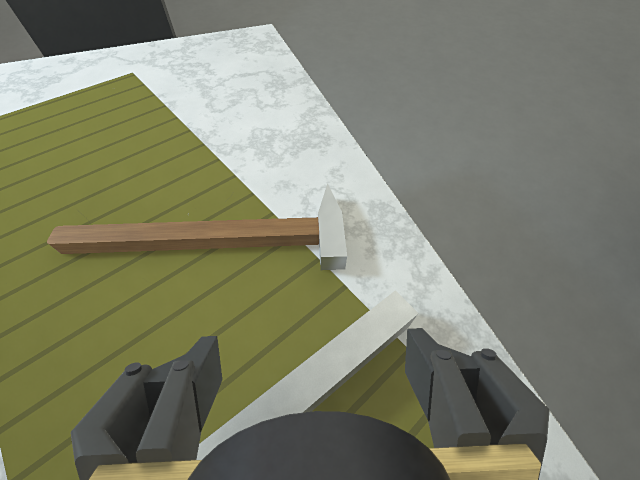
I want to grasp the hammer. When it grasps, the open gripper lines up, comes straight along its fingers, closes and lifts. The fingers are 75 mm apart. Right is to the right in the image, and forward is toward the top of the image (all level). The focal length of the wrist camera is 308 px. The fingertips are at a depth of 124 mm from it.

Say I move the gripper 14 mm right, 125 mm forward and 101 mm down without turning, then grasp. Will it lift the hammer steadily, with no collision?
Yes.
